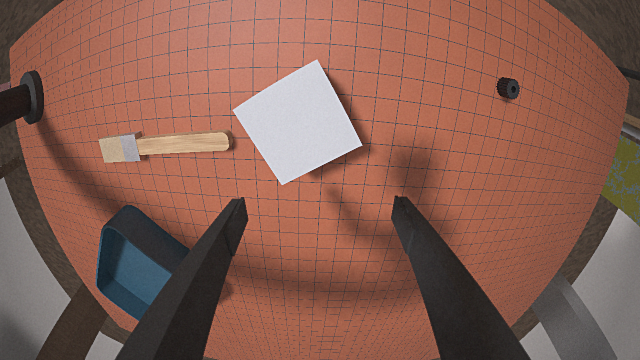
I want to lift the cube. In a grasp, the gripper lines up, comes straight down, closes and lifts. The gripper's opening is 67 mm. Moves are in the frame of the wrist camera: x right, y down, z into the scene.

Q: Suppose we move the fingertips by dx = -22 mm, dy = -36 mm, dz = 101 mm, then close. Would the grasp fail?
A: Yes

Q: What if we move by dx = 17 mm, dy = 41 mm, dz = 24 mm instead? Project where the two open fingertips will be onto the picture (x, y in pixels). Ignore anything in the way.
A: [291, 274] and [404, 269]

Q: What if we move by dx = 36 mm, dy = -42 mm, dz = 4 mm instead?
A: [325, 118] and [452, 123]

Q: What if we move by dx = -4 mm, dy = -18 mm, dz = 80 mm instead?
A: [271, 173] and [356, 172]
